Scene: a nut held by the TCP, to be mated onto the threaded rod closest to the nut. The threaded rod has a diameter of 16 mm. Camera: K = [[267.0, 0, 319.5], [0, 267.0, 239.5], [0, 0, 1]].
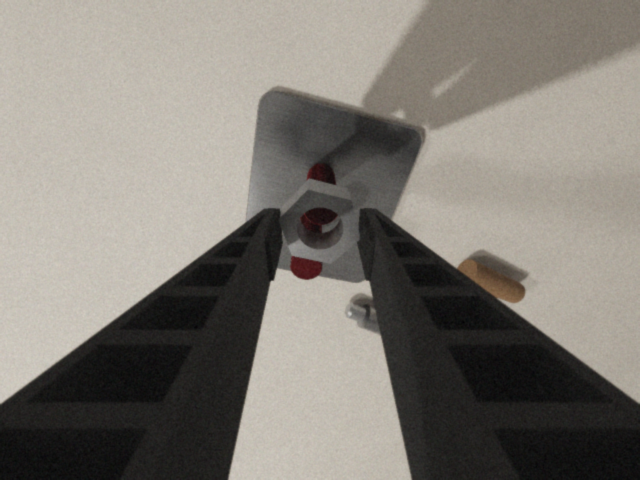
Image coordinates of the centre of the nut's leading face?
(319, 214)
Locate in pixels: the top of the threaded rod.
(321, 209)
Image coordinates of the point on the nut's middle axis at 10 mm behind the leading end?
(320, 225)
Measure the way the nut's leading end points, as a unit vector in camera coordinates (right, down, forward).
[0.00, -0.47, 0.88]
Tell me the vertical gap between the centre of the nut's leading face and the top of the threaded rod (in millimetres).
7.6 mm
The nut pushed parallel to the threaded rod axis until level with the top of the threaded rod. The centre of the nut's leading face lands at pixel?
(319, 206)
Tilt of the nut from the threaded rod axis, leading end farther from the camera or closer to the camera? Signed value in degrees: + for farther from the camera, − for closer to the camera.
+2
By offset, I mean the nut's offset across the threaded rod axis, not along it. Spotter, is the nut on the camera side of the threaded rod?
Yes
